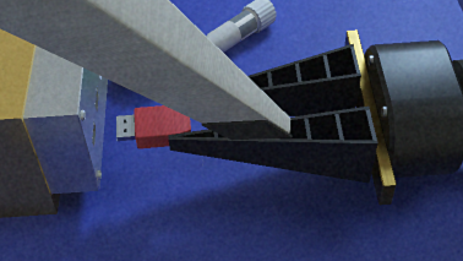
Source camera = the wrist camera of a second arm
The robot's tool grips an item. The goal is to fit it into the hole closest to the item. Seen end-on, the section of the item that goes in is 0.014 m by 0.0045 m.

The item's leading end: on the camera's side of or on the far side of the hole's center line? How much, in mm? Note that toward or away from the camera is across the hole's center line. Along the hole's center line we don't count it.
Hard to tell from this view: somewhere between 13.0 mm to the camera's side and 1.0 mm to the far side. I'd look again from closer, or from another side.
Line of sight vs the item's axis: 85°
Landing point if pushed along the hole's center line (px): (93, 131)
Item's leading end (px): (116, 130)
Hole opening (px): (94, 134)
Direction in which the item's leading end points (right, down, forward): [-0.99, 0.09, -0.04]
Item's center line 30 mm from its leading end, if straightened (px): (179, 125)
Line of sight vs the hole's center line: 80°
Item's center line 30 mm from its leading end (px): (179, 124)
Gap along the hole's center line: 11.3 mm
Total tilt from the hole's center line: 3°
